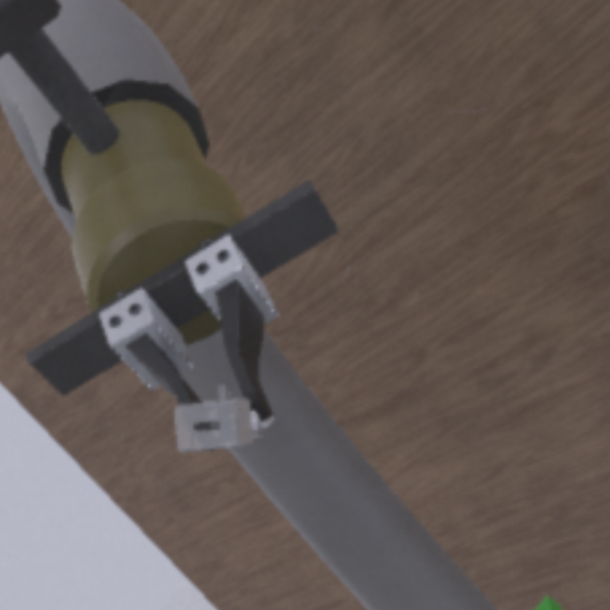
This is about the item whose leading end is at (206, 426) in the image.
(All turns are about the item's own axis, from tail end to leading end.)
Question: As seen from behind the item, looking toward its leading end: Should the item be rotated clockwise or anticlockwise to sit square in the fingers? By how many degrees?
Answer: 24 degrees clockwise
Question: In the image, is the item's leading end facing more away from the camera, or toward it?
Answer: toward
